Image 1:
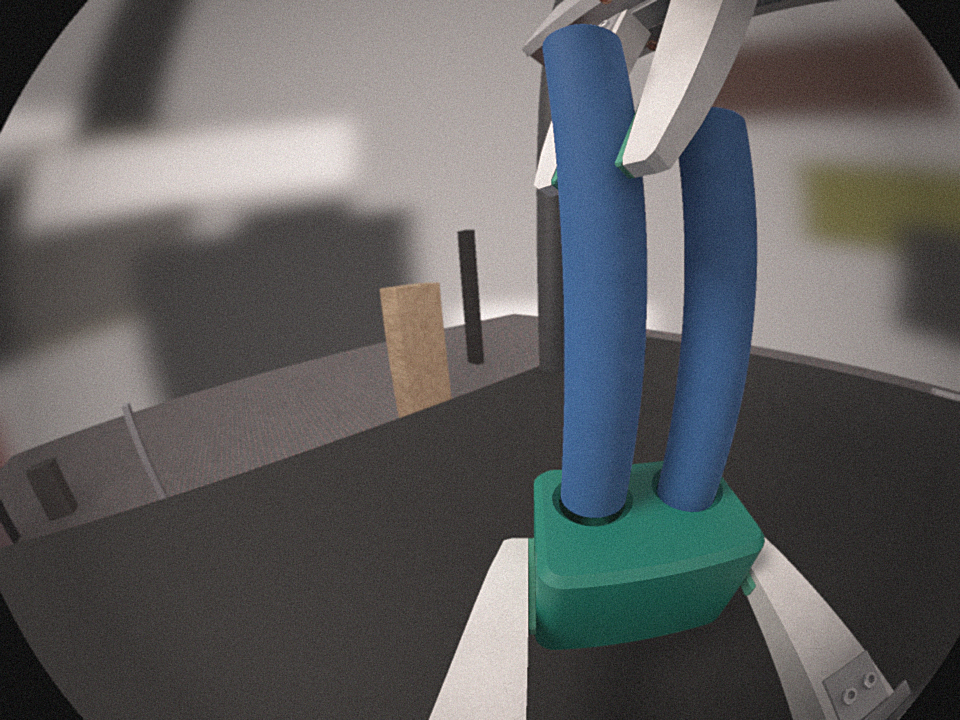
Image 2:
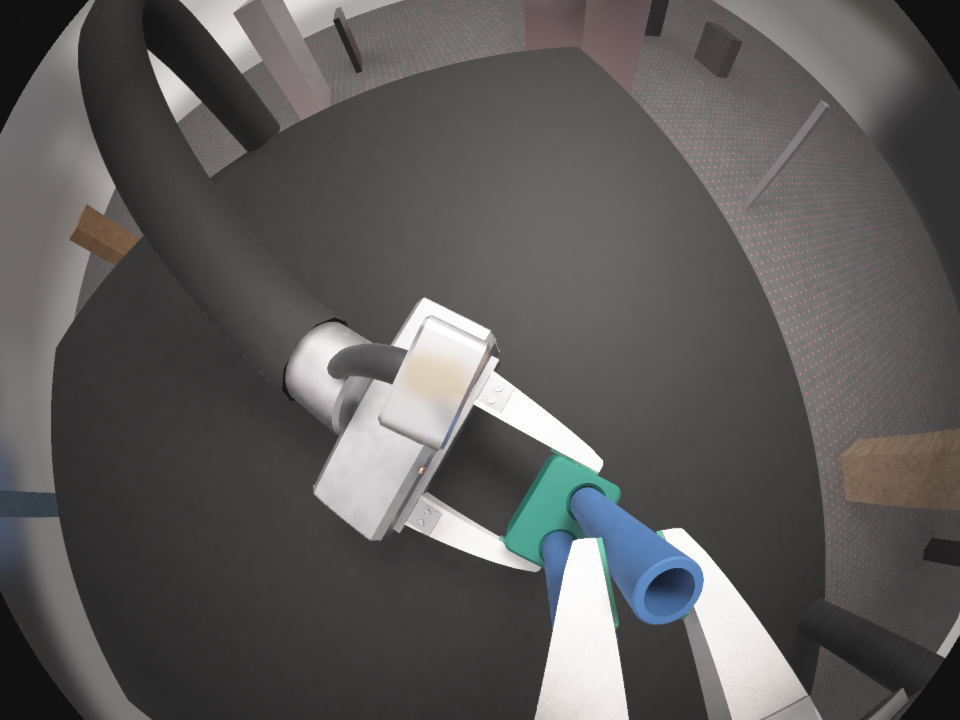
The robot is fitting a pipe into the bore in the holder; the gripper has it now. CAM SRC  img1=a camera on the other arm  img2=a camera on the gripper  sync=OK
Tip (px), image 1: (593, 495)
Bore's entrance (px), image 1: (592, 497)
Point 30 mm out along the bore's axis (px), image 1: (602, 398)
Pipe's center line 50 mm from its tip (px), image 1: (605, 307)
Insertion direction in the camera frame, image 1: [0.07, 0.95, 0.31]
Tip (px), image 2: (586, 503)
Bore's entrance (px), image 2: (586, 503)
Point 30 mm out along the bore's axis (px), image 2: (597, 515)
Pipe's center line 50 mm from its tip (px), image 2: (608, 527)
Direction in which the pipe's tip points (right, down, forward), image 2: [0.10, 0.22, 0.97]
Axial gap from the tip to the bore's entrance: 0.9 mm
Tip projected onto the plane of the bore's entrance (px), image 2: (586, 503)
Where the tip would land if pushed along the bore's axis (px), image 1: (593, 497)

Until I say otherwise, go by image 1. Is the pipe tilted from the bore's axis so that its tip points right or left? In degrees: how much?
0°

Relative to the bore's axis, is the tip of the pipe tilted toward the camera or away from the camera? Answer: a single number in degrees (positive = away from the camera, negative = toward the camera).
0
